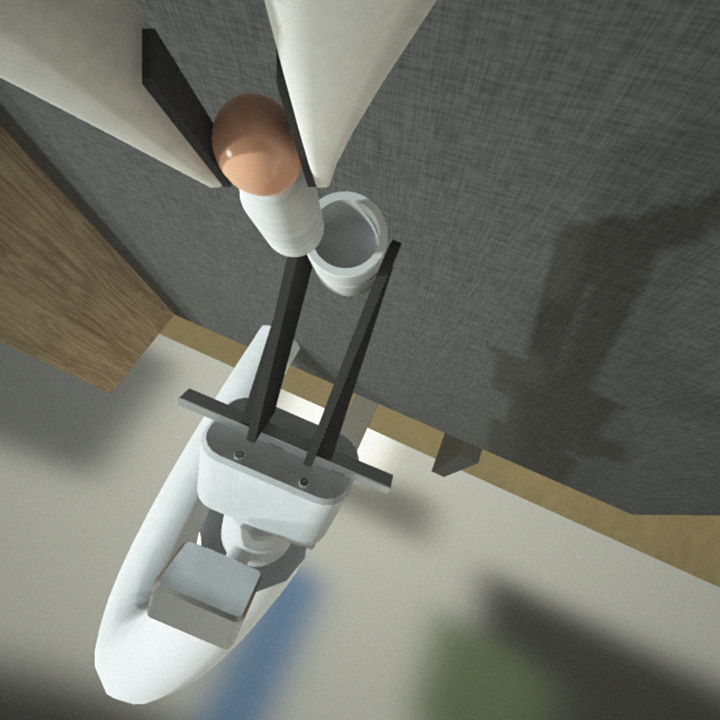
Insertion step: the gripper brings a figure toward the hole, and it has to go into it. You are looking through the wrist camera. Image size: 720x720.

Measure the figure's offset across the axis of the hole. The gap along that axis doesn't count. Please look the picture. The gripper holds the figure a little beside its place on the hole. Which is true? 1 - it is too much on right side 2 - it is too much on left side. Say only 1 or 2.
2
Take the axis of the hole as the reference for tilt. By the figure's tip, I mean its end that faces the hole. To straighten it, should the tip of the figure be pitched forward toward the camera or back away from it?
The tip should be pitched forward toward the camera.
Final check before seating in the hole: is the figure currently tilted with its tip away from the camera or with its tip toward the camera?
It is tilted with its tip 2° away from the camera.
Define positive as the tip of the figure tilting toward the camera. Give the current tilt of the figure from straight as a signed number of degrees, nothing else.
-2
